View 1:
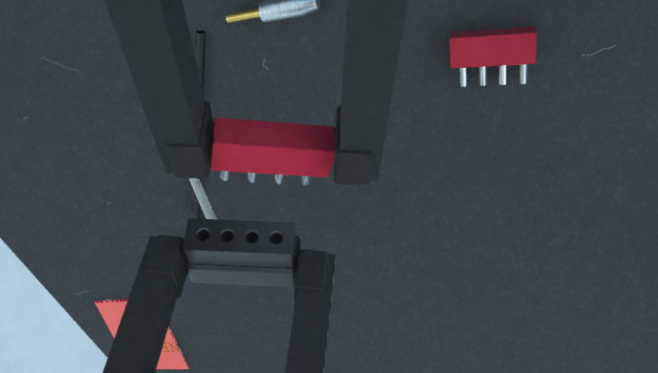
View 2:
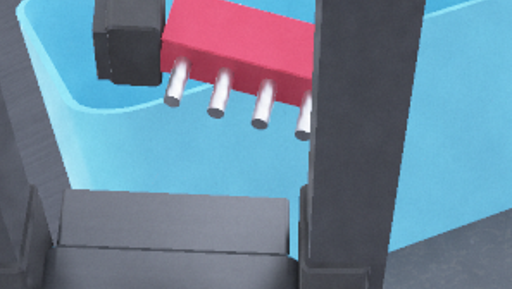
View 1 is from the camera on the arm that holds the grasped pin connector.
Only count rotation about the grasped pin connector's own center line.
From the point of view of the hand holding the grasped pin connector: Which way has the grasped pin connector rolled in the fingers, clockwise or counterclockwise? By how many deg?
Counterclockwise, 5.5°
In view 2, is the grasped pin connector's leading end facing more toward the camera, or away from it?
Toward
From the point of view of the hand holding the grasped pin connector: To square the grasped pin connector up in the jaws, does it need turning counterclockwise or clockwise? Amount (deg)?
Clockwise, 5.5°
